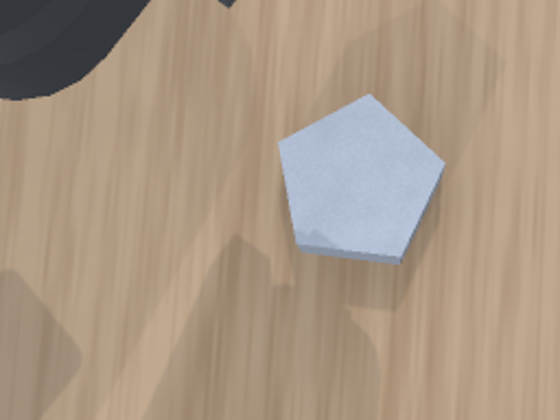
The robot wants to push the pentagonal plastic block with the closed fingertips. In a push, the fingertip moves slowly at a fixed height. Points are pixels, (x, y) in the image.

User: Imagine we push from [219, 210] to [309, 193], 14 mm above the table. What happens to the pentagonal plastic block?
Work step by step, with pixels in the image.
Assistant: In the image, it goes mostly right.
The center of mass is at [359, 185].
The push's line passes through the center of mass.
Pushing right, through the center of mass, slides it with almost no turn.
Answer: It slides along with almost no turn.
